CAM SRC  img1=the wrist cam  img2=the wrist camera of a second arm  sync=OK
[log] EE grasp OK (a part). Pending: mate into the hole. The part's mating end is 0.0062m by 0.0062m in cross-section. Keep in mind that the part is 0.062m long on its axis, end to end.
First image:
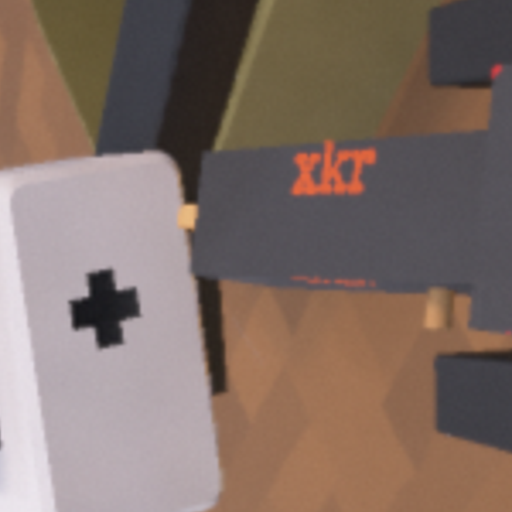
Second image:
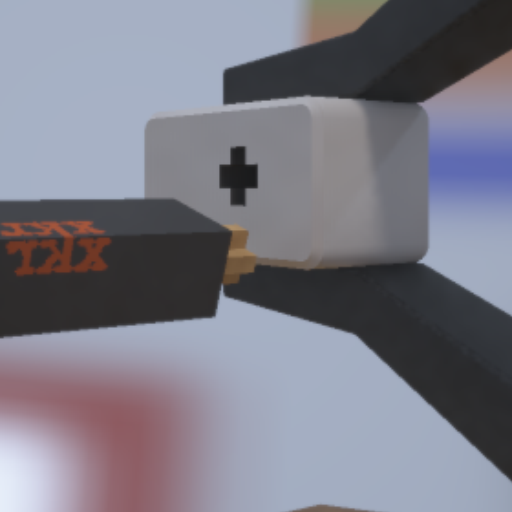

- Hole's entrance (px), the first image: x=105, y=308
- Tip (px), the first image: x=205, y=221
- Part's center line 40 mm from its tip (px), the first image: x=492, y=216
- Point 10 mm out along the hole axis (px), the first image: x=159, y=312
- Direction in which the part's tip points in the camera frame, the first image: [-0.52, 0.03, 0.86]
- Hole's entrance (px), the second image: x=238, y=176
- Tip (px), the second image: x=238, y=253
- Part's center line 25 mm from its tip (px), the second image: x=39, y=264
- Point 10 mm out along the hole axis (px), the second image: x=170, y=176
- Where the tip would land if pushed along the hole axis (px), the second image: x=275, y=251
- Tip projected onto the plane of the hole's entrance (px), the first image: x=175, y=221
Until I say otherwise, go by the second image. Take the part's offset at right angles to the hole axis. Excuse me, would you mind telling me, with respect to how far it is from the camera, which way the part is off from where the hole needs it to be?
Too near the camera
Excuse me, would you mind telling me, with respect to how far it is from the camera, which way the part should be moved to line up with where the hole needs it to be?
Farther from the camera
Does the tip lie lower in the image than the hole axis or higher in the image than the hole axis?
Lower
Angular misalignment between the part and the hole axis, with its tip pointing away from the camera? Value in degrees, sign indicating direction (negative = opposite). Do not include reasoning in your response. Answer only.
0
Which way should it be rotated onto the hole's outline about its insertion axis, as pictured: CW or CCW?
CCW
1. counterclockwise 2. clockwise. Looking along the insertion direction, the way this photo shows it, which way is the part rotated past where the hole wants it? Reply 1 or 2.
2
